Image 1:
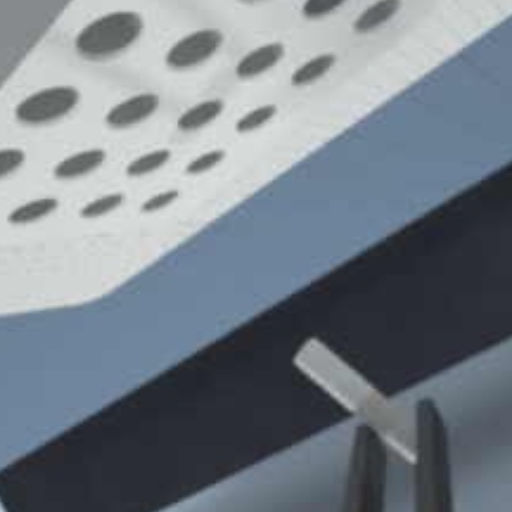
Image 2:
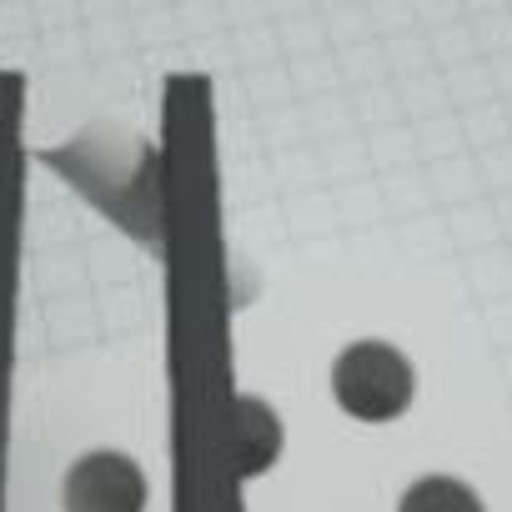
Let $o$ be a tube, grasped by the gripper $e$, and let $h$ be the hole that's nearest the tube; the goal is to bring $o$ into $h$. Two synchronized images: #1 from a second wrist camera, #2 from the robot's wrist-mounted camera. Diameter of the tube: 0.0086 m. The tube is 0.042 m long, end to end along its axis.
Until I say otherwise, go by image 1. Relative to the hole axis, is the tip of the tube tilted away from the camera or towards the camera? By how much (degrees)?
away, 6.2°

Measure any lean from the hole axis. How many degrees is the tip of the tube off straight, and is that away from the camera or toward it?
6.2°, away from the camera

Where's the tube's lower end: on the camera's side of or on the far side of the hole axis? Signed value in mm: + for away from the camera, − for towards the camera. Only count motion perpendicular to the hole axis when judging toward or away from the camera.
-1.2

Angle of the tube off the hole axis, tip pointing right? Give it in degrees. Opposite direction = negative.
-22.0
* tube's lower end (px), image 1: (304, 350)
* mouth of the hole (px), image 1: (206, 163)
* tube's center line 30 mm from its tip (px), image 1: (388, 421)
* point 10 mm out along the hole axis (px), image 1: (224, 196)
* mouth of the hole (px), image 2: (239, 435)
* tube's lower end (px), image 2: (233, 278)
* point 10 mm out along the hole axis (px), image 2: (238, 410)
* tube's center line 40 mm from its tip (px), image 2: (63, 120)
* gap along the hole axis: 56.2 mm
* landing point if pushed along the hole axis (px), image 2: (239, 444)
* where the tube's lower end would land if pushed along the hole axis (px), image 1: (205, 162)

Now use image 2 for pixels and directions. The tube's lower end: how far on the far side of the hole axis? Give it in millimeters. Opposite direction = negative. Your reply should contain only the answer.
-1.2

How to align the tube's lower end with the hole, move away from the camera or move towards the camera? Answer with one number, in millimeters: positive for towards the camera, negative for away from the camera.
-1.2
